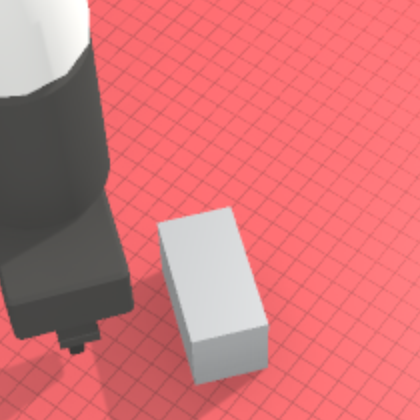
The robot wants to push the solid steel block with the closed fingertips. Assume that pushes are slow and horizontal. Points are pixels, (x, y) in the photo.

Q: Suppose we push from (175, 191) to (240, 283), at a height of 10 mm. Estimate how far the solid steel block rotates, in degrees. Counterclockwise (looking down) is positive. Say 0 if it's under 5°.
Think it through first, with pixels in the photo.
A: In the photo, it goes mostly down.
The center of mass is at (212, 295). Projected to the push's height, it's at (213, 306).
The push's line passes right of the center of mass.
Pushing down, right of the center of mass, turns it clockwise.
Answer: -26
